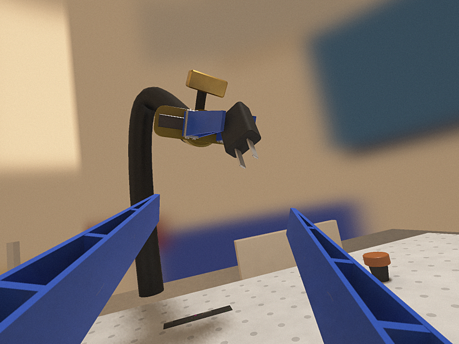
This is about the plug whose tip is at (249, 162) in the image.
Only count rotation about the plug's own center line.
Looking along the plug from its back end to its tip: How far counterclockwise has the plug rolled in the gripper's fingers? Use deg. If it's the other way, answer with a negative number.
28.4

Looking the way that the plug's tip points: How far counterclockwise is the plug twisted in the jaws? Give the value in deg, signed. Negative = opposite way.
28.4
